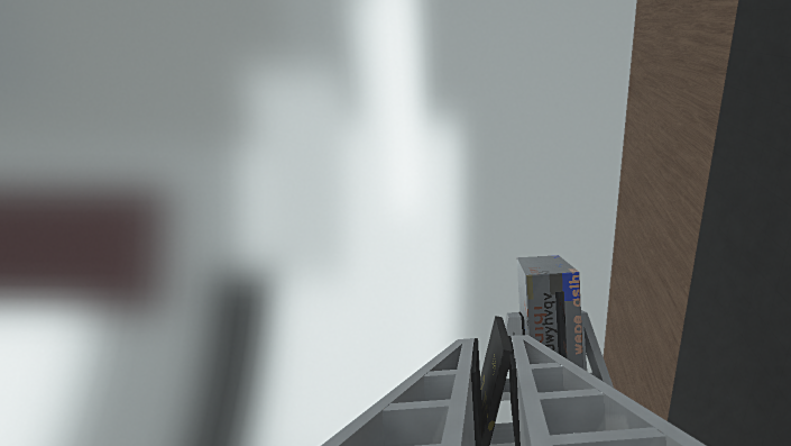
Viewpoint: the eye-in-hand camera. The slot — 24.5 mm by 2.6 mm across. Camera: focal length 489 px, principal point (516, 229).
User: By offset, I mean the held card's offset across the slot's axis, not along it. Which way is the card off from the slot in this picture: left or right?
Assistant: left
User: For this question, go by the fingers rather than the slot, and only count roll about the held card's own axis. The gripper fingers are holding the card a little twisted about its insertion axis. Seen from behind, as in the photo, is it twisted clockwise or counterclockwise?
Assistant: Clockwise
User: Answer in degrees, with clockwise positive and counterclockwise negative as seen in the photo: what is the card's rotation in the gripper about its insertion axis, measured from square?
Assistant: +17°
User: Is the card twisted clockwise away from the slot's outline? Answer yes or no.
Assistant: Yes
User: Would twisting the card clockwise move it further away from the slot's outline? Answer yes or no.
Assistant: Yes
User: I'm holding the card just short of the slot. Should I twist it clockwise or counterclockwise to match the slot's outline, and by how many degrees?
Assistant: Counterclockwise, 17 degrees.
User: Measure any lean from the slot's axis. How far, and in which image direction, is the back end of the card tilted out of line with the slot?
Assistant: 2° to the right
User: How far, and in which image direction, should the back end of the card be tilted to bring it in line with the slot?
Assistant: 2° to the left
